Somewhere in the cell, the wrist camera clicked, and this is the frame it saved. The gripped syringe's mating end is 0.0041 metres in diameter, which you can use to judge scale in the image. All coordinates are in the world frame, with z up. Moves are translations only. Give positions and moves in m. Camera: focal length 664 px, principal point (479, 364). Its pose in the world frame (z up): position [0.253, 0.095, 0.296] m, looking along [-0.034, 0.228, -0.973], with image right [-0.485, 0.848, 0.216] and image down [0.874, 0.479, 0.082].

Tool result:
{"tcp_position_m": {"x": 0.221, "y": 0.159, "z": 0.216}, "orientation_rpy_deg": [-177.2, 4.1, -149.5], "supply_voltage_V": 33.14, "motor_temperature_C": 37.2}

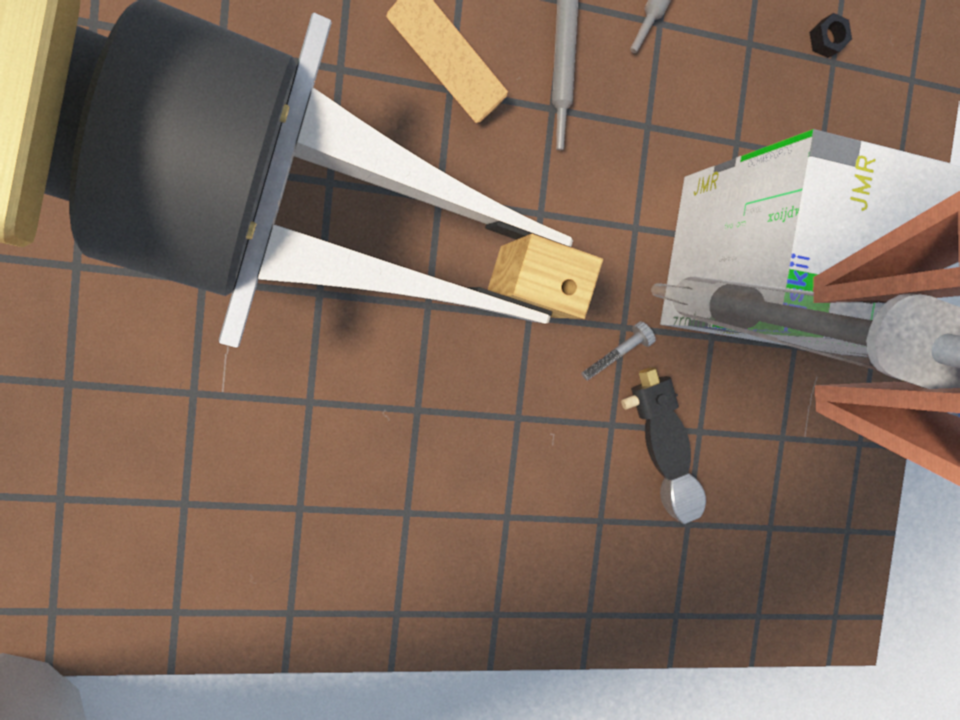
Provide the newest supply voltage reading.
33.14 V
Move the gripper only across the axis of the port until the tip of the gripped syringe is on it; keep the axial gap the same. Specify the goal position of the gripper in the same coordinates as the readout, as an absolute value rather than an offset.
{"x": 0.220, "y": 0.155, "z": 0.216}
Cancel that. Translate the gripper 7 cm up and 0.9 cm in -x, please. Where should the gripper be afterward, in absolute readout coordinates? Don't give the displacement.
{"x": 0.212, "y": 0.159, "z": 0.286}
